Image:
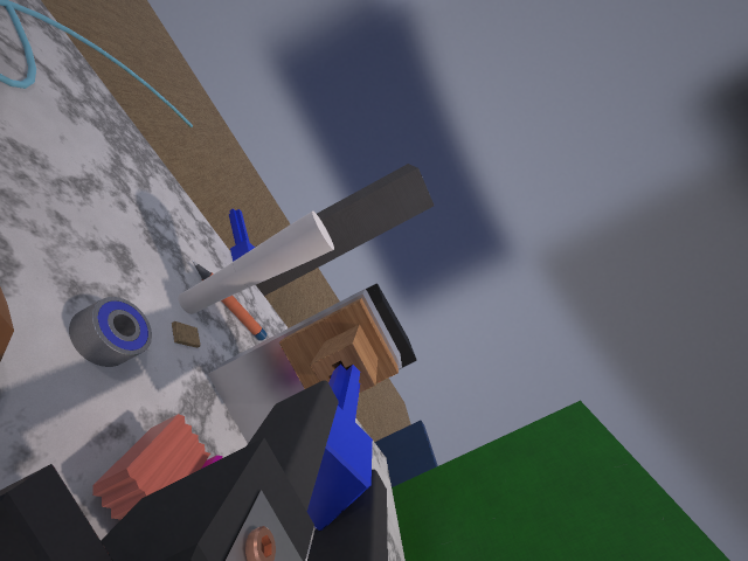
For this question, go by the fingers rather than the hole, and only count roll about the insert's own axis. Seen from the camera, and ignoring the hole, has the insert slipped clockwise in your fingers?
No
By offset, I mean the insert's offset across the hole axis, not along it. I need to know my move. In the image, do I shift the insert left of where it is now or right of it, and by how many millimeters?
Left of it, 2.8 mm
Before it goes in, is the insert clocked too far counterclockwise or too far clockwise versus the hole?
counterclockwise
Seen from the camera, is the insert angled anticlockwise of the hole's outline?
Yes
